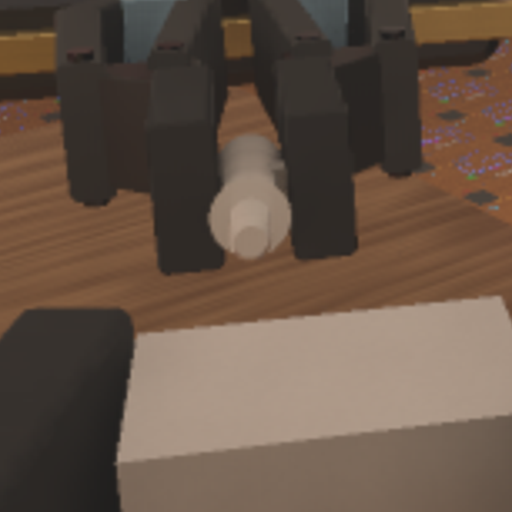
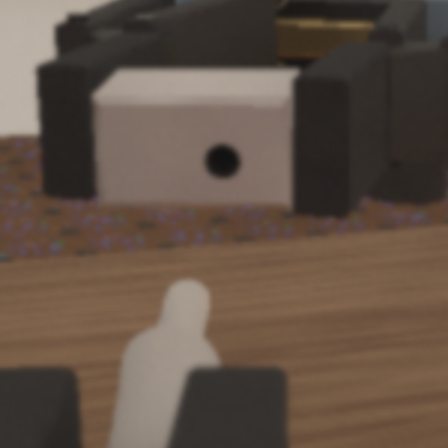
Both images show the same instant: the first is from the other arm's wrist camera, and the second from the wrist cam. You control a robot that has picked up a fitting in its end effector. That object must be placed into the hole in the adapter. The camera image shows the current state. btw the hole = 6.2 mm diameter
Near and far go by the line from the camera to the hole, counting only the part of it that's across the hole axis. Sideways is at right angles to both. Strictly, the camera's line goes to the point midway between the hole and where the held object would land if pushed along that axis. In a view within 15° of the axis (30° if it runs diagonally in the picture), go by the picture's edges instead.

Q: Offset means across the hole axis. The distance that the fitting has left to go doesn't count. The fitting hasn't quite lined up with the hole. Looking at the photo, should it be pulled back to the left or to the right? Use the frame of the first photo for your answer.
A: It should be pulled back to the right.
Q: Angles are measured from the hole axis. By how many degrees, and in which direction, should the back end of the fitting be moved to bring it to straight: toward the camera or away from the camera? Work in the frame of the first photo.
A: 9°, toward the camera
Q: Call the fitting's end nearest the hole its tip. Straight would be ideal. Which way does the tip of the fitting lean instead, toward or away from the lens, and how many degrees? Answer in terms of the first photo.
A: Toward the lens, 9°
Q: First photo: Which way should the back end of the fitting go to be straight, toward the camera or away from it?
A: Toward the camera, by 9°.
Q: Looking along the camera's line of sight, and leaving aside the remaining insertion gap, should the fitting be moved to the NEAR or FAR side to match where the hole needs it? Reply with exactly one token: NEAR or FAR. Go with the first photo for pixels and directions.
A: NEAR
